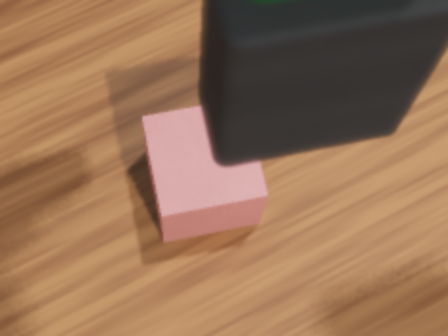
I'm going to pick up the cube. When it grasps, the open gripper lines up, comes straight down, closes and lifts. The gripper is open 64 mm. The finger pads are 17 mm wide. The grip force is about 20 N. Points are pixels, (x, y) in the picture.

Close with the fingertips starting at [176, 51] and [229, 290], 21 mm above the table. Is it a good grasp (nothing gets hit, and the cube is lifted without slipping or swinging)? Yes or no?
Yes
